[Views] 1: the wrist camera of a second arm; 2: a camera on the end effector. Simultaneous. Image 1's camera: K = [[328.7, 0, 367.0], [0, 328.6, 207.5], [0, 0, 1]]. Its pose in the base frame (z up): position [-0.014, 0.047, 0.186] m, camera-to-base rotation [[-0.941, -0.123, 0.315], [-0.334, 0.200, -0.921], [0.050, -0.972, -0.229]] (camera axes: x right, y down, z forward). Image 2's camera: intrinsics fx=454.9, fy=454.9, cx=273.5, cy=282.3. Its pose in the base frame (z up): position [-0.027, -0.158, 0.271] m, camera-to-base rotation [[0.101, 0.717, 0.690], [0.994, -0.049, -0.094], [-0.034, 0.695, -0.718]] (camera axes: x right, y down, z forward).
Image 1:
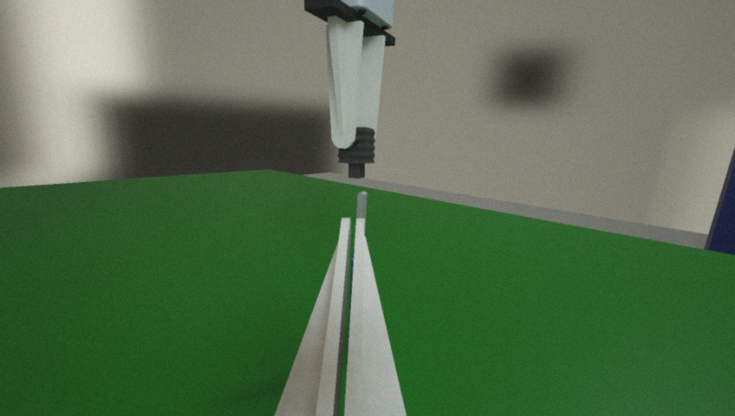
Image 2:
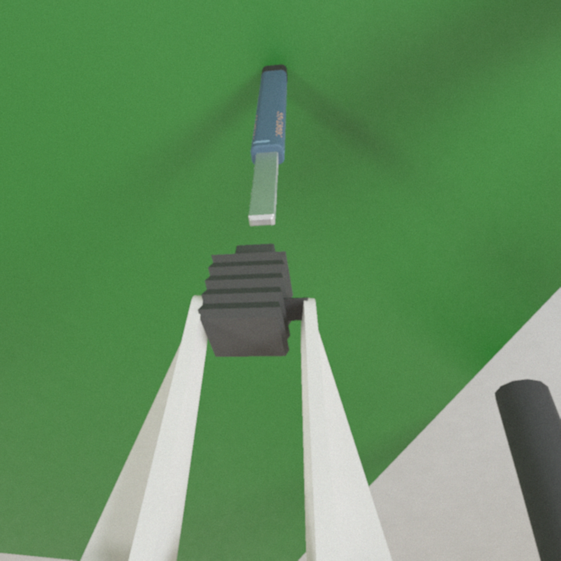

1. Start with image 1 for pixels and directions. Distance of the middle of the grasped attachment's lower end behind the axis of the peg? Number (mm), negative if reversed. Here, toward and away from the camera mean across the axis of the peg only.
4
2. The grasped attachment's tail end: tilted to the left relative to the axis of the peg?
Yes
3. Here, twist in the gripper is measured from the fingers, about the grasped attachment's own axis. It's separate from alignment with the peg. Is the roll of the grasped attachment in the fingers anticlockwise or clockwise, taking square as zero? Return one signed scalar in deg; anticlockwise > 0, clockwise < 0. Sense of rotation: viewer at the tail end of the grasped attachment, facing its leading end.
9
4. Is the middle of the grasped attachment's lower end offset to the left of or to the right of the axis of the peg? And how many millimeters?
Left, 5 mm
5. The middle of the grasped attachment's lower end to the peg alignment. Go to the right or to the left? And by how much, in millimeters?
Right, 5 mm
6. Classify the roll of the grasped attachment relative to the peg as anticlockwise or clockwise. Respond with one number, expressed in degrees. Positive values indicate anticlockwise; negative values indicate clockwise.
2
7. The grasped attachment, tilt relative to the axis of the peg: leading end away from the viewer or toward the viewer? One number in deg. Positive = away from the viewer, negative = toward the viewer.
-4
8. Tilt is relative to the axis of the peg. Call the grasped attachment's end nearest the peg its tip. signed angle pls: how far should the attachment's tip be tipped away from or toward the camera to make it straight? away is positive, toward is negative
+4°
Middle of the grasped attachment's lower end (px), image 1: [356, 177]
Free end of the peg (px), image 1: [362, 192]
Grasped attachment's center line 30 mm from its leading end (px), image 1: [357, 136]
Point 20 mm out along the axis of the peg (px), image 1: [363, 164]
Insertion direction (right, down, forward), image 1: [-0.05, 0.97, 0.23]
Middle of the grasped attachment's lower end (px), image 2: [257, 252]
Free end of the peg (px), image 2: [261, 222]
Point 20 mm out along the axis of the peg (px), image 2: [258, 260]
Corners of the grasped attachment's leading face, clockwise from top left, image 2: [236, 244], [274, 242], [277, 261], [241, 262]
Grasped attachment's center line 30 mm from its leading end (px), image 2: [246, 322]
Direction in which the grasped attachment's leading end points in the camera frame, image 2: [0.08, -0.74, 0.67]
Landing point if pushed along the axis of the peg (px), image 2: [258, 235]
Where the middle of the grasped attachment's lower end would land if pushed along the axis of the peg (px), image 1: [356, 190]
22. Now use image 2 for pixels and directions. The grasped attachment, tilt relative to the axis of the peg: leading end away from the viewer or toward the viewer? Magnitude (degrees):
Toward, 4 degrees
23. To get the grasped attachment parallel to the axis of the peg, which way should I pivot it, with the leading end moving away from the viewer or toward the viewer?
Away
